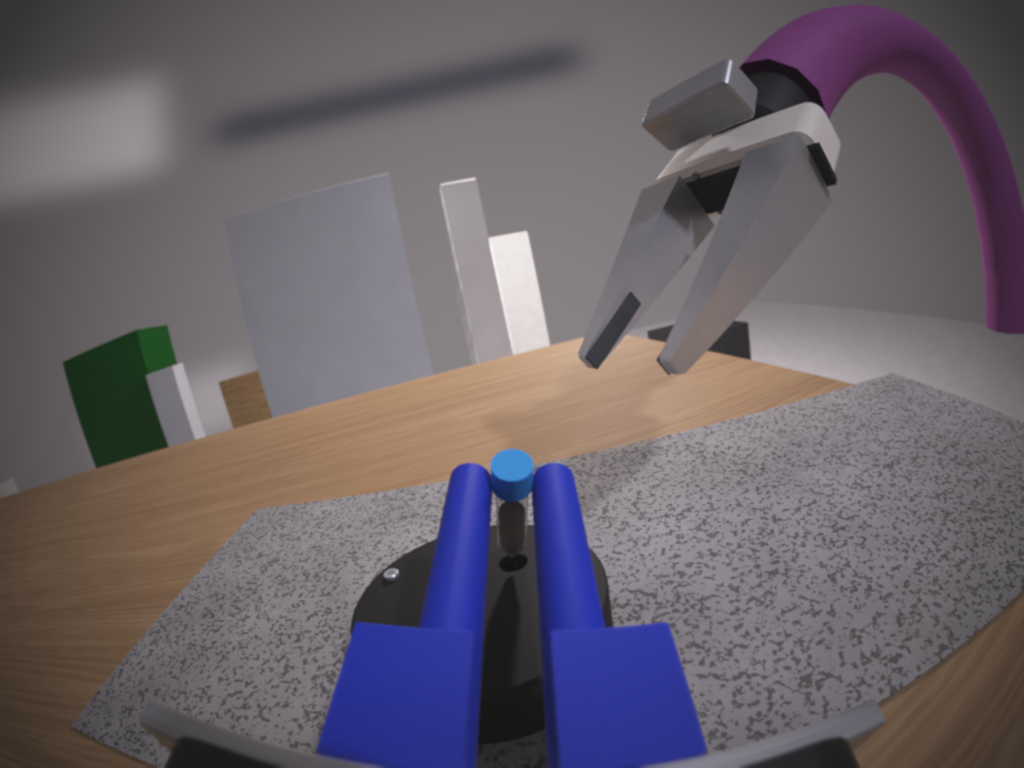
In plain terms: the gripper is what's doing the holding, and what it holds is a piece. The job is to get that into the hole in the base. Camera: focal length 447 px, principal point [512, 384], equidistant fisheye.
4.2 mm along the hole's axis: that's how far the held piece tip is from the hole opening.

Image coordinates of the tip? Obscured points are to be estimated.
[511, 554]
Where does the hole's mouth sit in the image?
[513, 562]
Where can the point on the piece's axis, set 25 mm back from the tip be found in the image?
[511, 517]
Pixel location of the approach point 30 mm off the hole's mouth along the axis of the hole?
[496, 496]
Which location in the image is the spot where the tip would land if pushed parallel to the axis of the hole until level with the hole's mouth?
[514, 563]
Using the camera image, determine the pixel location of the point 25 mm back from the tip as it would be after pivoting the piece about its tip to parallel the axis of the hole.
[497, 499]
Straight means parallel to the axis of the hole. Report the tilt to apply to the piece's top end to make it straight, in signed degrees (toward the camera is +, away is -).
-26°
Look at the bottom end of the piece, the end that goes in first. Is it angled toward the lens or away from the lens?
away
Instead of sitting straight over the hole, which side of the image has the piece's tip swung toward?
Left
